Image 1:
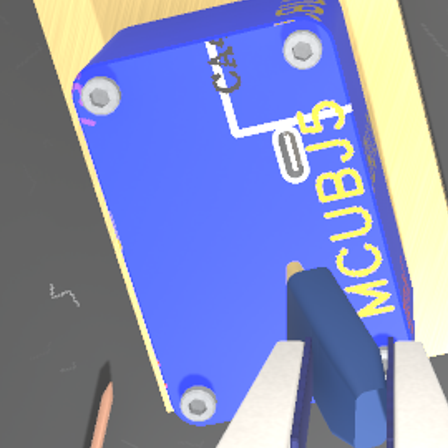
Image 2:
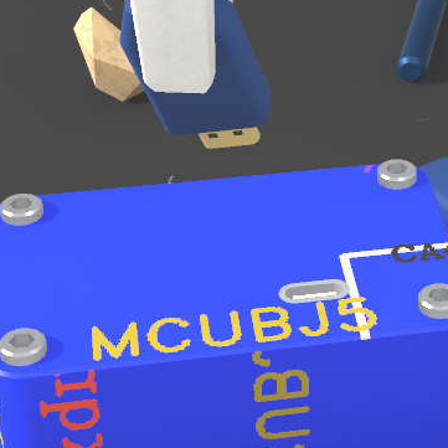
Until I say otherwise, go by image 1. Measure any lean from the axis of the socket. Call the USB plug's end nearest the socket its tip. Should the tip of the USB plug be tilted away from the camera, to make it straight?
Yes
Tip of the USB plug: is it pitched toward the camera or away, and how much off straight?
Toward, 6°
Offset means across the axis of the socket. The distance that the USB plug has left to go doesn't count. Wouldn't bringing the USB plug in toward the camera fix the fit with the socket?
Yes
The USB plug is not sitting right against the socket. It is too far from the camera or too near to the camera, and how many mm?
Too far from the camera, by 10.2 mm.
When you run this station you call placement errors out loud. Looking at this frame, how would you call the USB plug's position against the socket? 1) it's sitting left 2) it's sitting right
2
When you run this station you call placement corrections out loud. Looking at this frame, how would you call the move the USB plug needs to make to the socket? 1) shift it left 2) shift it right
1
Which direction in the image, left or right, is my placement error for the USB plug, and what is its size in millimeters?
Right, 4.7 mm
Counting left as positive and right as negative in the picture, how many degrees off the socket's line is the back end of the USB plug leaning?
-25°
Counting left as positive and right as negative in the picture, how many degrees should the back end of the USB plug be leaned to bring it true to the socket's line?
25°
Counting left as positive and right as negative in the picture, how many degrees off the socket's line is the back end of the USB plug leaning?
-25°
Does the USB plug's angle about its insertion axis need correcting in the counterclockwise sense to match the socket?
Yes.
